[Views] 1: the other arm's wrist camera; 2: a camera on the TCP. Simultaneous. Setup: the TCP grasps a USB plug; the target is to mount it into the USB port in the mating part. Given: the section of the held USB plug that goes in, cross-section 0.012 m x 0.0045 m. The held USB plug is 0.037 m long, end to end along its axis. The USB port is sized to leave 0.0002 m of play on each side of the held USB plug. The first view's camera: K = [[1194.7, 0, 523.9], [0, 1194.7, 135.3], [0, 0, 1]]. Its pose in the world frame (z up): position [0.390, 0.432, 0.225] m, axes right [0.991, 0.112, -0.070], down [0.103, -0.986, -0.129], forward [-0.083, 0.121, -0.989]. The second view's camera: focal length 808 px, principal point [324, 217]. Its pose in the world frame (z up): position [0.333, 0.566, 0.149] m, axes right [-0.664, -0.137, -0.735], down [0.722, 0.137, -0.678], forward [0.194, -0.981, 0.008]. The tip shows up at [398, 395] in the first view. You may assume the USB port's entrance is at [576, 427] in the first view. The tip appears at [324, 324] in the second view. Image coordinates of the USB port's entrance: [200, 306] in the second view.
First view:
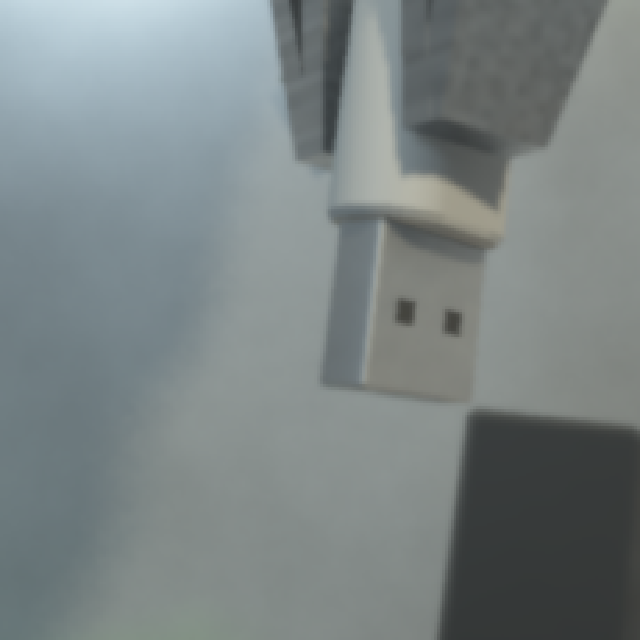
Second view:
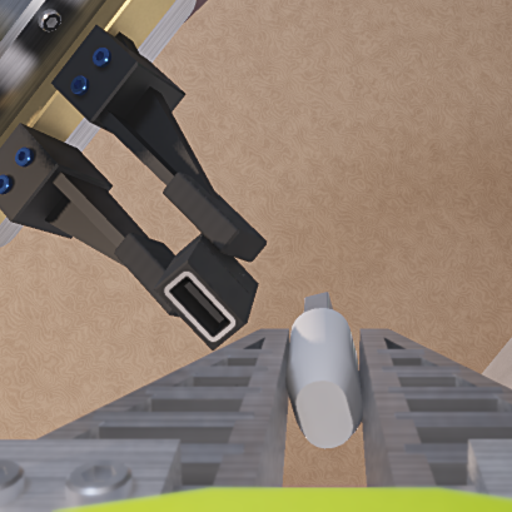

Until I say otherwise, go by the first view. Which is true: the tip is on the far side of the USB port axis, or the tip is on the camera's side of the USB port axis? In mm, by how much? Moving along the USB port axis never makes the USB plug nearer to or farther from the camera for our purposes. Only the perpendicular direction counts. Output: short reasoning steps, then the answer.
The first view: tip at [398, 395], USB port at [576, 427]
The second view: tip at [324, 324], USB port at [200, 306]
Let g be the gap along the axis, d the offset away from the first view's camera, and s the offset to the right in the first view
s ≈ -11.5 mm
In the first view it looks 0.7 mm out along the axis: 1.0 g - 0.05 d = 0.7
In the second view it looks 22.0 mm across the axis (right is positive): 0.98 d - 0.18 s = 22.0
Solving: g = 1.7 mm, d = 20.3 mm
So: far side, 20.3 mm

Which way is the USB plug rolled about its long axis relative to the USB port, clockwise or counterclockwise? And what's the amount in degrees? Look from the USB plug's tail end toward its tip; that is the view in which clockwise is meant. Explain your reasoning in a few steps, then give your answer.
Across its tip, its midline runs from [375, 394] to [421, 396]
Matched to the USB port, that would run from [368, 393] to [427, 397]
So it's rolled about 26° clockwise
So: clockwise, 26°

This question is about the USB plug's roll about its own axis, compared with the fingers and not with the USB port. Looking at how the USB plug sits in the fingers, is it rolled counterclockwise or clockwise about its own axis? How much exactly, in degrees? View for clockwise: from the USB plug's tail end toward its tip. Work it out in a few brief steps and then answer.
Across its tip, its midline runs from [375, 394] to [421, 396]
Square in the fingers, that would run from [381, 395] to [415, 395]
So it's rolled about 15° counterclockwise
So: counterclockwise, 15°

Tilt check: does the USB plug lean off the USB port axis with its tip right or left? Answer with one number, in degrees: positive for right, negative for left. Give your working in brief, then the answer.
Tip at [398, 395]
10 mm back along its center line: [413, 260]
If it were straight, that would be at [418, 261]
The difference has a component of 5.0 px left
At about 13.29 px/mm, that's 5.0 / 13.29 = 0.4 mm
Its tail end leans asin(0.4 / 10) = 2° that way, so its tip points right
So: 2
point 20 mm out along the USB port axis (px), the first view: [612, 93]
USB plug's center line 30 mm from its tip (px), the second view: [324, 393]
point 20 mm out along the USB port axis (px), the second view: [179, 350]
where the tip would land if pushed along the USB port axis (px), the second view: [324, 320]
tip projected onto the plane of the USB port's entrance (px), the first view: [394, 419]
